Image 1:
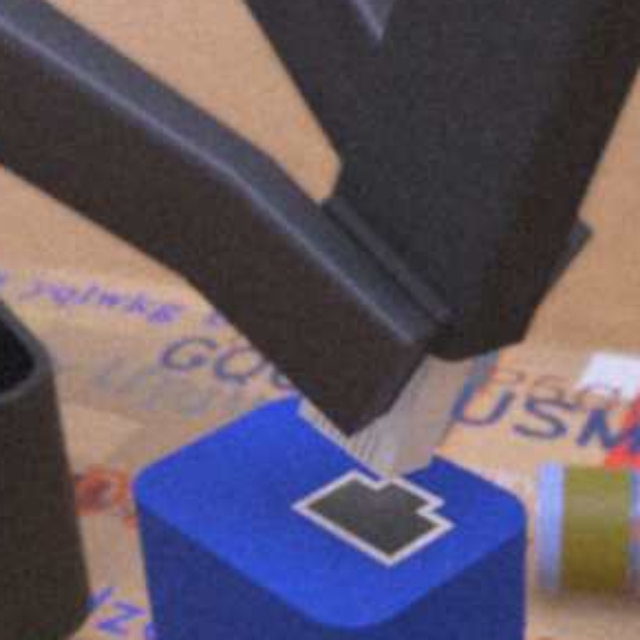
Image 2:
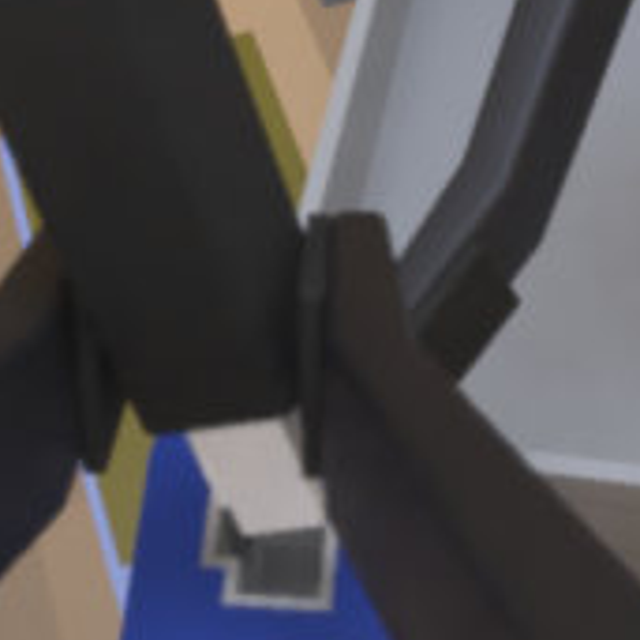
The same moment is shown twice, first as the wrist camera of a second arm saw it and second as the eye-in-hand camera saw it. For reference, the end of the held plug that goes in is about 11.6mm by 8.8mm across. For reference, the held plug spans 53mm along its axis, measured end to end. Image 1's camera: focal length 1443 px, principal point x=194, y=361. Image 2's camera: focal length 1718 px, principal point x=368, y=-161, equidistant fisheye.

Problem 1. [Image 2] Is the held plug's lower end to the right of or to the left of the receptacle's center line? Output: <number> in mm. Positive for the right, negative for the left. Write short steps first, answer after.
Bottom at x=291, y=477, receptacle at x=284, y=533
Gap along the axis ≈ 9.6 mm
Pushed straight in, it lands at x=297, y=530
Its miss has a component of 13.1 px to the right
Scale that way ≈ 11.89 px/mm
Offset = 13.1 / 11.89 = 1.1 mm
Final answer: 1.1
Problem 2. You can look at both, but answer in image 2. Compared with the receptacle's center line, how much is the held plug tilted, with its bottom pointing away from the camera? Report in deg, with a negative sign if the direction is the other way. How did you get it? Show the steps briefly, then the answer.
Bottom at x=291, y=477
30 mm back along its center line: x=167, y=193
If it were straight, that would be at x=267, y=263
The difference has a component of 96.1 px further from the camera
At about 11.82 px/mm, that's 96.1 / 11.82 = 8.1 mm
Its back end leans asin(8.1 / 30) = 16° that way, so its bottom points nearer to the camera
Final answer: -16
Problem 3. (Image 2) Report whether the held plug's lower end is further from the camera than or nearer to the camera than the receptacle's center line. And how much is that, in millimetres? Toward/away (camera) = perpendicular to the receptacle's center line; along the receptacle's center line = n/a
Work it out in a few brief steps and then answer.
Image 2: bottom at x=291, y=477, receptacle at x=284, y=533
Image 1: bottom at x=362, y=440, receptacle at x=371, y=516
Let g be the gap along the axis, d the offset away from image 2's camera, and s the offset to the right in image 2
s ≈ 1.1 mm
In image 2 it looks 4.4 mm out along the axis: 0.44 g + 0.9 d - 0.01 s = 4.4
In image 1 it looks 7.2 mm out along the axis: 0.81 g - 0.34 d - 0.48 s = 7.2
Solving: g = 9.6 mm, d = 0.2 mm
Final answer: 0.2 mm further
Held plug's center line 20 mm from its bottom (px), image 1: x=431, y=257
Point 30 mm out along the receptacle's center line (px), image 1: x=357, y=241
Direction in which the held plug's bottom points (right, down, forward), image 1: [-0.25, 0.84, 0.49]
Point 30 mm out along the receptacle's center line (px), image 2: x=260, y=345
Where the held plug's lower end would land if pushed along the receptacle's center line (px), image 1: x=366, y=522
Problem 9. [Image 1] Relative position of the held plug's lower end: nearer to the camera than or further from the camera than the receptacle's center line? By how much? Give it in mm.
1.0 mm nearer
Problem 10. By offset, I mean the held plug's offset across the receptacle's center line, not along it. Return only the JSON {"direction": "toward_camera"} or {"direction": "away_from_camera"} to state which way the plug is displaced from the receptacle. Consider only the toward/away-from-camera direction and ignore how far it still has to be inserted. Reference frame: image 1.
{"direction": "toward_camera"}
